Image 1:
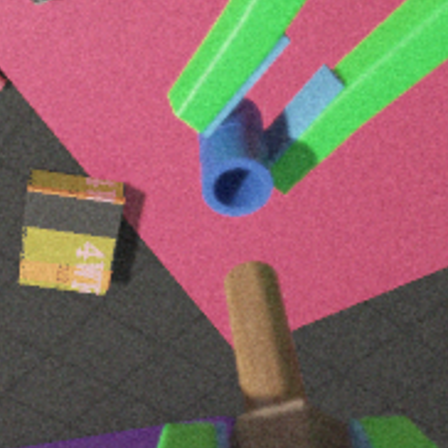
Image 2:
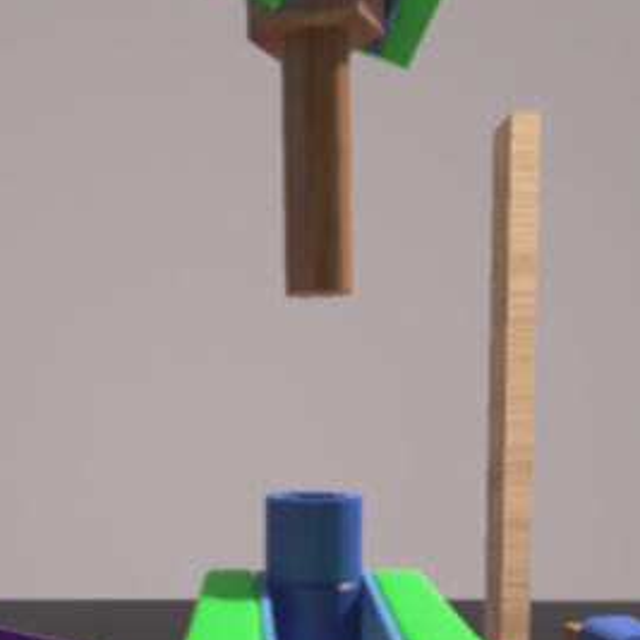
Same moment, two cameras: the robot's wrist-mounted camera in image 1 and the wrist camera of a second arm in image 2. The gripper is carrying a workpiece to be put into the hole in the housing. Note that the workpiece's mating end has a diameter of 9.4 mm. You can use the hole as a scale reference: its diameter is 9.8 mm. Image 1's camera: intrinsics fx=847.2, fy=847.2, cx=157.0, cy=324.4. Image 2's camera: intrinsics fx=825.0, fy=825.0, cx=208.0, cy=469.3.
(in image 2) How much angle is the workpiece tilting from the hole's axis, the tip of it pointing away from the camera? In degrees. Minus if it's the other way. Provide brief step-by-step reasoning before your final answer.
Tip at (318, 294)
30 mm back along its center line: (315, 70)
If it were straight, that would be at (319, 75)
The difference has a component of 5.1 px nearer to the camera
At about 3.06 px/mm, that's 5.1 / 3.06 = 1.7 mm
Its rear end leans asin(1.7 / 30) = 3° that way, so its tip points further from the camera
Final answer: 3
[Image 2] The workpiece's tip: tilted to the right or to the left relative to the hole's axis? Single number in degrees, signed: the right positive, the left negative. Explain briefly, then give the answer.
Tip at (318, 294)
30 mm back along its center line: (315, 70)
If it were straight, that would be at (319, 75)
The difference has a component of 4.4 px to the left
At about 7.36 px/mm, that's 4.4 / 7.36 = 0.6 mm
Its rear end leans asin(0.6 / 30) = 1° that way, so its tip points to the right
Final answer: 1
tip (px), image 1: (251, 281)
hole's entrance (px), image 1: (237, 188)
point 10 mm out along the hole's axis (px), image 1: (240, 220)
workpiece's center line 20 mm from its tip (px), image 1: (268, 367)
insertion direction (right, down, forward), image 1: [0.00, -0.72, 0.70]
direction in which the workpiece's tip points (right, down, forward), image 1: [-0.05, -0.70, 0.72]
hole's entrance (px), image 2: (313, 495)
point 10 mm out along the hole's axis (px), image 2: (313, 425)
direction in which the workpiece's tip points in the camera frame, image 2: [0.03, 0.99, 0.11]
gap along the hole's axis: 28.4 mm
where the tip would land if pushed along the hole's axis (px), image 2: (317, 496)
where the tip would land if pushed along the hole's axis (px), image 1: (240, 183)
